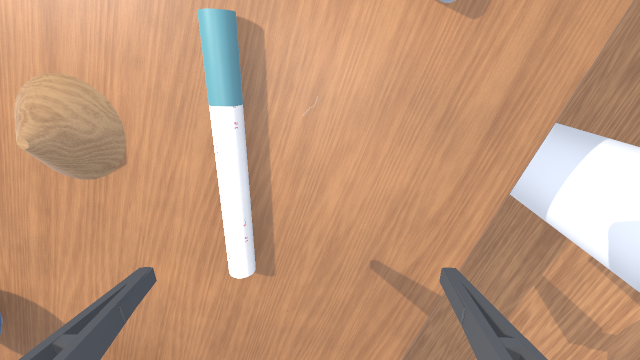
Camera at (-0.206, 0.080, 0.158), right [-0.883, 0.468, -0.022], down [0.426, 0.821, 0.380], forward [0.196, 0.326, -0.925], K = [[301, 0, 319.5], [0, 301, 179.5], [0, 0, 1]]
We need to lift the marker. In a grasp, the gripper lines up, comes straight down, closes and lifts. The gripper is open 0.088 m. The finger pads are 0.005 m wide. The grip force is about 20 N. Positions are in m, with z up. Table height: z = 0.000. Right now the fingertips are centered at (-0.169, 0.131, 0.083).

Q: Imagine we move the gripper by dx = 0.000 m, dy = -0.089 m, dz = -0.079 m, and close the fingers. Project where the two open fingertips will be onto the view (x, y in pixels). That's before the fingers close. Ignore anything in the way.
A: (120, 19) and (312, 15)

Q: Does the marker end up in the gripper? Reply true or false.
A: true

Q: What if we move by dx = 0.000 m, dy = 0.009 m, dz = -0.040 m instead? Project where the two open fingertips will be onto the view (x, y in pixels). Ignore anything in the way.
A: (215, 228) and (415, 228)
